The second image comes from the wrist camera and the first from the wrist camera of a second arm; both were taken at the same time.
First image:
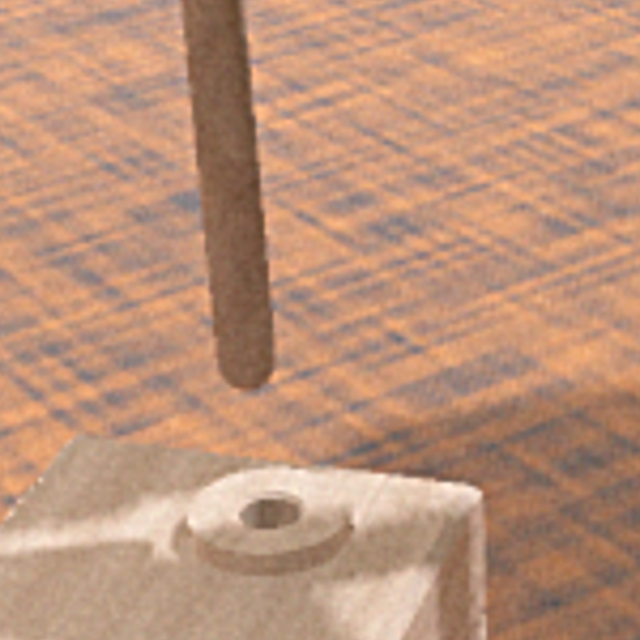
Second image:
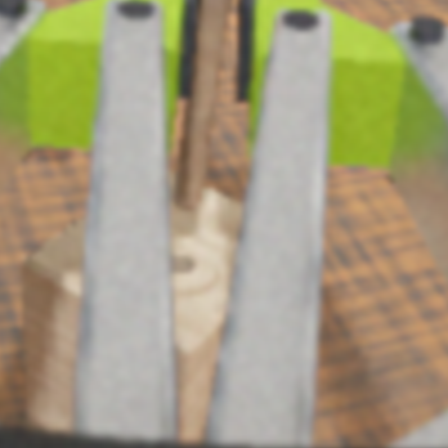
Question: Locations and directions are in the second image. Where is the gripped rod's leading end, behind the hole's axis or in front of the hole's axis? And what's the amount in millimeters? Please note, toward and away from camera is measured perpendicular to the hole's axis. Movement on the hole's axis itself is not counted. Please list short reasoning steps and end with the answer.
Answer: The second image: bottom at (185, 207), hole at (180, 261)
The first image: bottom at (249, 387), hole at (269, 509)
Let g be the gap along the axis, d the offset away from the second image's camera, and s the offset to the right in the second image
s ≈ 0.4 mm
In the second image it looks 9.7 mm out along the axis: 0.76 g + 0.65 d = 9.7
In the first image it looks -0.9 mm across the axis (right is positive): -0.98 d - 0.19 s = -0.9
Solving: g = 12.0 mm, d = 0.8 mm
=> Behind, 0.8 mm

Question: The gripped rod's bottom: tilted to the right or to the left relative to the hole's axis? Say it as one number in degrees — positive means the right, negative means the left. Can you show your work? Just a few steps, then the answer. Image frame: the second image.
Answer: Bottom at (185, 207)
30 mm back along its center line: (206, 61)
If it were straight, that would be at (193, 60)
The difference has a component of 13.4 px to the right
At about 6.23 px/mm, that's 13.4 / 6.23 = 2.2 mm
Its upper end leans asin(2.2 / 30) = 4° that way, so its bottom points to the left
=> -4

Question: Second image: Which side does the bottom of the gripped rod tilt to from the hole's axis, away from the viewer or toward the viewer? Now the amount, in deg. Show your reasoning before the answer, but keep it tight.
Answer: If it were straight, the gripped rod would be seen about 52° from end-on
It's seen about 52° from end-on
Its upper end leans 52 - 52 = 0°
=> 0°
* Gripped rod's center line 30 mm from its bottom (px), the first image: (216, 36)
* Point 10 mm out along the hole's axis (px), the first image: (261, 408)
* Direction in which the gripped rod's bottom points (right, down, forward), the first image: [0.08, 0.86, 0.50]
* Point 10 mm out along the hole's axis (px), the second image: (182, 218)
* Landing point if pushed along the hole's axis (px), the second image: (182, 258)
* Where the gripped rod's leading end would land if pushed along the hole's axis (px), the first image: (258, 509)

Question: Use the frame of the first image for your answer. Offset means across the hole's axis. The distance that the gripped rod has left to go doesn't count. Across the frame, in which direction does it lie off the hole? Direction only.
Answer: left

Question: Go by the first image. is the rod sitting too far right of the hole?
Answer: no
